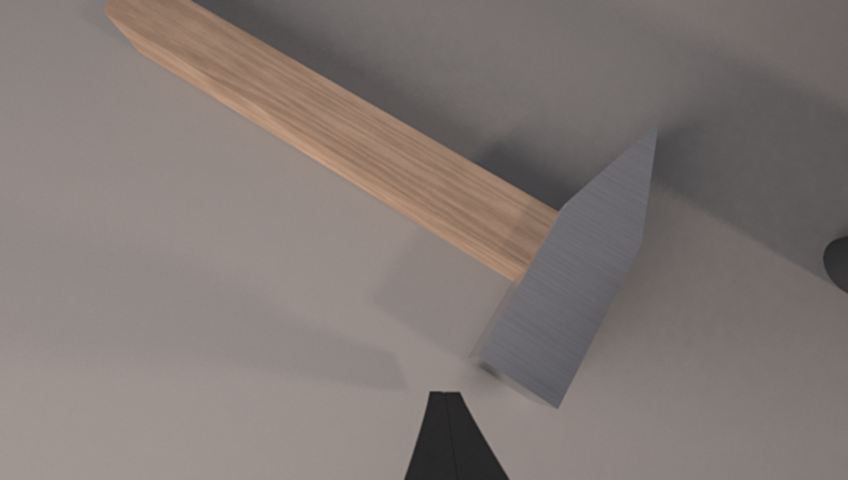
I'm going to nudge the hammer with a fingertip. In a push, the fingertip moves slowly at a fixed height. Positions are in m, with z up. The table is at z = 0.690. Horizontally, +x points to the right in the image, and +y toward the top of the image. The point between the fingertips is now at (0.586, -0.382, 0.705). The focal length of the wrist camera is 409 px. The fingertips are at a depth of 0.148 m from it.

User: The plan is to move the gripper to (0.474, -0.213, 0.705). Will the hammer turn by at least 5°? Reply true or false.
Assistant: true

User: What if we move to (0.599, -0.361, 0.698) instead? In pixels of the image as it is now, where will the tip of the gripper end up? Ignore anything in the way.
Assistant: (474, 347)

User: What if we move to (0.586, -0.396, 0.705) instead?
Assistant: (444, 448)
